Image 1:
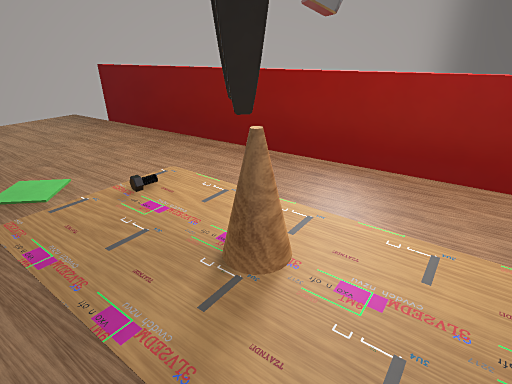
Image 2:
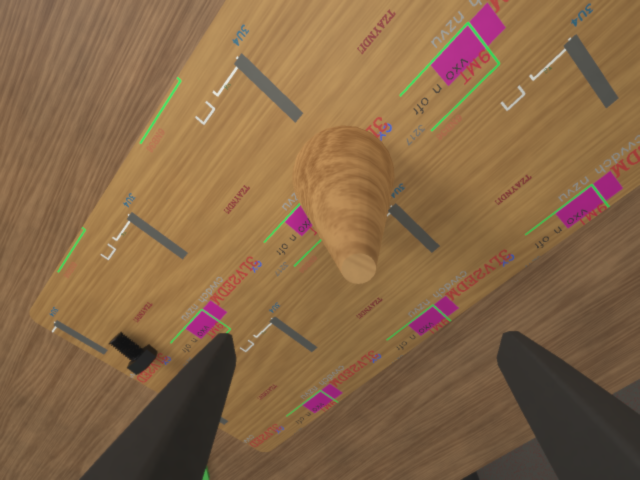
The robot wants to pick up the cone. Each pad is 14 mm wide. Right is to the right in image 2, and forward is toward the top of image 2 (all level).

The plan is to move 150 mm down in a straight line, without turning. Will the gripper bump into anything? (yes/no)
yes
